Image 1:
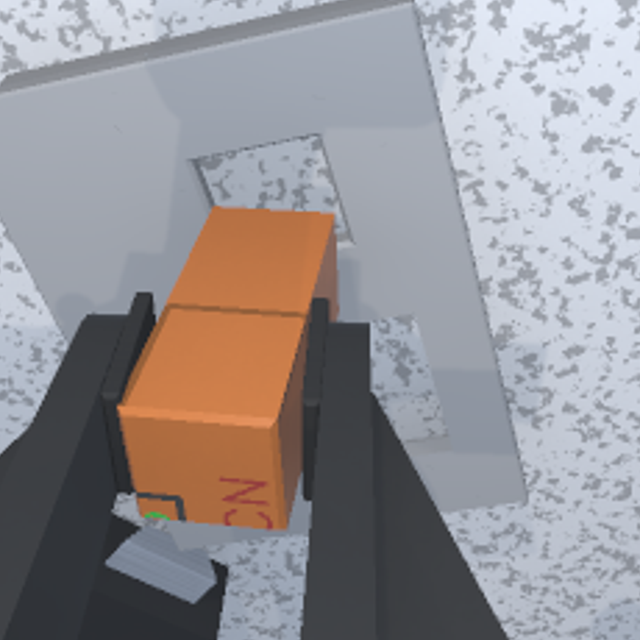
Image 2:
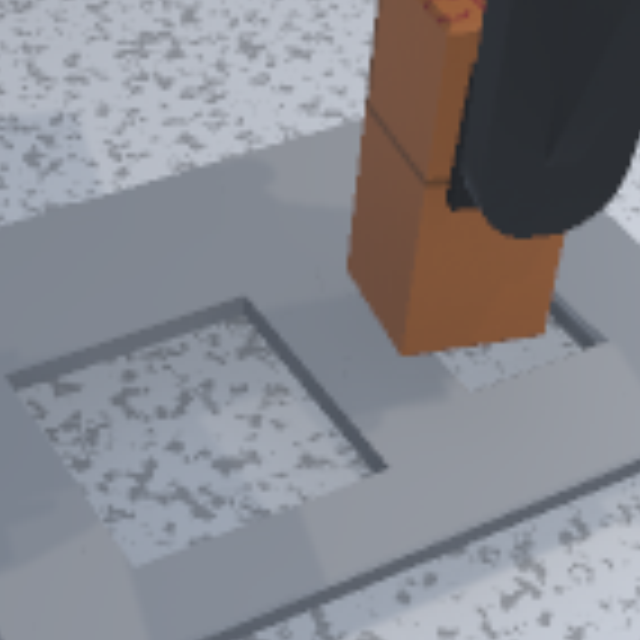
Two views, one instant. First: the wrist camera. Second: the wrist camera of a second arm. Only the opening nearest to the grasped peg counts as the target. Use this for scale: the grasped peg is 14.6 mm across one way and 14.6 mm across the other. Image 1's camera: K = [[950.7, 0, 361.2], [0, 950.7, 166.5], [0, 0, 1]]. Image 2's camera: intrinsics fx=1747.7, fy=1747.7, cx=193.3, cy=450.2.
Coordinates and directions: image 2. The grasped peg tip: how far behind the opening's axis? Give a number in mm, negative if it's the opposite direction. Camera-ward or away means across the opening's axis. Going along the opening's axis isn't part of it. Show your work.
Image 2: tip at (442, 306), opening at (489, 314)
Image 1: tip at (278, 257), opening at (272, 204)
Let g be the gap along the axis, d the offset away from image 2's camera, and s the offset to the right in image 2
s ≈ -4.7 mm
In image 2 it looks -0.2 mm out along the axis: 0.76 g + 0.65 d + 0.01 s = -0.2
In image 1 it looks 1.9 mm across the axis (right is positive): -0.95 d + 0.31 s = 1.9
Solving: g = 2.8 mm, d = -3.5 mm
=> -3.5
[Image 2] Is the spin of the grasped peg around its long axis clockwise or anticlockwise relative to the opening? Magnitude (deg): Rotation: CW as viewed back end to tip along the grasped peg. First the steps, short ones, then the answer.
Across its tip, its midline runs from (377, 316) to (505, 297)
Matched to the opening, that would run from (385, 324) to (497, 289)
So it's rolled about 13° clockwise
=> 13 degrees clockwise
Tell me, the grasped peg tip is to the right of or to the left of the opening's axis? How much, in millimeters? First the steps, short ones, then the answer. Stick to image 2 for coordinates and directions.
Tip at (442, 306), opening at (489, 314)
Gap along the axis ≈ 2.8 mm
Pushed straight in, it lands at (437, 328)
Its miss has a component of 48.0 px to the left
Scale that way ≈ 10.24 px/mm
Offset = 48.0 / 10.24 = 4.7 mm
=> 4.7 mm left
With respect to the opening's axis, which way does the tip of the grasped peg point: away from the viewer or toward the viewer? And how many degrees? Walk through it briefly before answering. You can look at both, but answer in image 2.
If it were straight, the grasped peg would be seen about 49° from end-on
It's seen about 55° from end-on
Its back end leans 55 - 49 = 6° away from the viewer, so its tip points toward the viewer
=> 6 degrees toward
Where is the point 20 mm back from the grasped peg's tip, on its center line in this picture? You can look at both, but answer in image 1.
(238, 371)
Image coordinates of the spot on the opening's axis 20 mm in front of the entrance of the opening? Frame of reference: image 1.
(252, 312)
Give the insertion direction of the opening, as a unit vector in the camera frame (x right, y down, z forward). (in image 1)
[0.02, -0.52, 0.85]
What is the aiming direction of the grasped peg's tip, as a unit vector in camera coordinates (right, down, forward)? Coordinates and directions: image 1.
[0.13, -0.51, 0.85]
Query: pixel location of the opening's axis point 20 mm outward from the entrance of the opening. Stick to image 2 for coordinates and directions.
(528, 150)
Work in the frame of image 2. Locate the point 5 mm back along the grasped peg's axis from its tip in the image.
(449, 263)
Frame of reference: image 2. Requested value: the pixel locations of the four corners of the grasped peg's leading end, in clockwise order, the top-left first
(353, 277), (478, 259), (534, 337), (403, 357)
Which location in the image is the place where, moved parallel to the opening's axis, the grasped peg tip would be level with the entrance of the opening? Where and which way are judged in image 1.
(280, 243)
